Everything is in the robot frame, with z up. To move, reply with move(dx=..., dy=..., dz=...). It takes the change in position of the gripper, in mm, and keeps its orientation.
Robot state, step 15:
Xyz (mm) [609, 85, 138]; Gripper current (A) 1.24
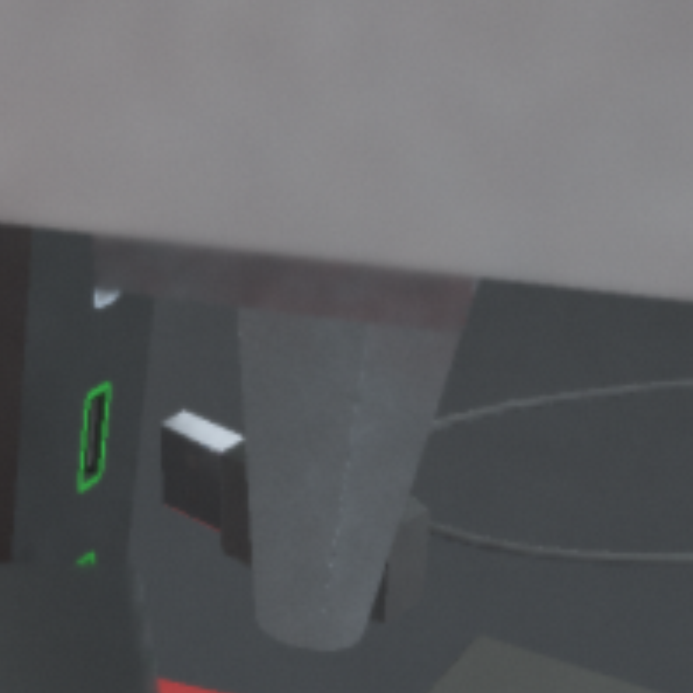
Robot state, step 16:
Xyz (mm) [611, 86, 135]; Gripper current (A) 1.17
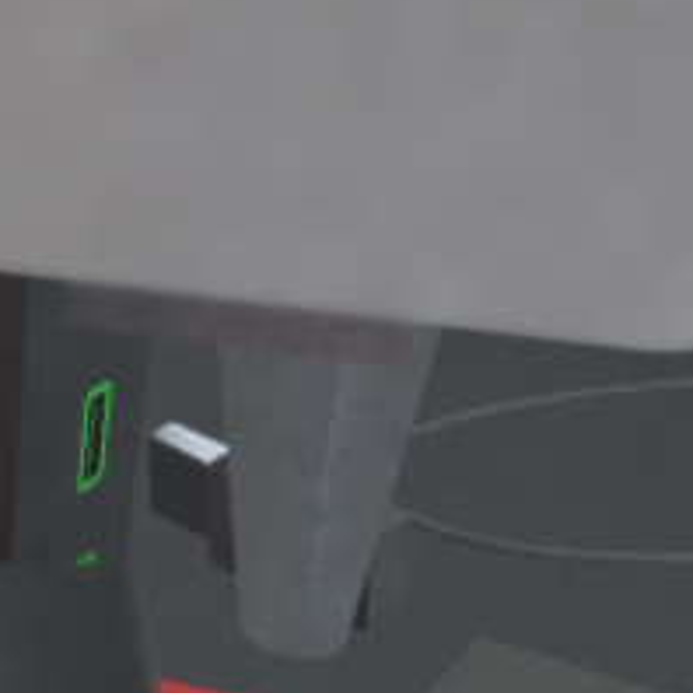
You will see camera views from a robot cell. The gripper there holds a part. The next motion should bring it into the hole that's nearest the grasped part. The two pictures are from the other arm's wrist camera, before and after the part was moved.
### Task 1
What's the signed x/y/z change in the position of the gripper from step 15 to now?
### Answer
[2, 1, -3]

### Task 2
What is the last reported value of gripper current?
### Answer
1.17 A
